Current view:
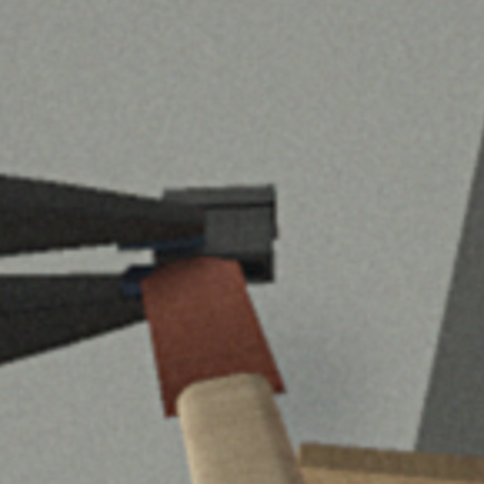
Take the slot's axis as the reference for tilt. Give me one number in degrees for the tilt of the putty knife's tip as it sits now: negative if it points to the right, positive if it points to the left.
+10°

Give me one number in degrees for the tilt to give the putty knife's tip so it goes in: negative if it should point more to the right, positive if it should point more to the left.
-10°

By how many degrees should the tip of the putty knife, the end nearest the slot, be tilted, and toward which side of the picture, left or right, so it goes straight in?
10° to the right

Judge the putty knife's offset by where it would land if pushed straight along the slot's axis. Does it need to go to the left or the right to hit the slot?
right

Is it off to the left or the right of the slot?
left

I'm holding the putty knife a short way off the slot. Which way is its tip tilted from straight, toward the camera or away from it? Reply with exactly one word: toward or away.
toward

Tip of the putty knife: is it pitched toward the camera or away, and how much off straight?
Toward, 4°

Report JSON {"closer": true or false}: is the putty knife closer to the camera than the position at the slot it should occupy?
{"closer": true}

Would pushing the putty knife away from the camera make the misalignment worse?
No

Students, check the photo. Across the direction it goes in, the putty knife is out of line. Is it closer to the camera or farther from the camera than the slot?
Closer

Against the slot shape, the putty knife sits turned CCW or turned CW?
CCW

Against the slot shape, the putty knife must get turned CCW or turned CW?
CW

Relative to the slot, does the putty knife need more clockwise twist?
Yes.
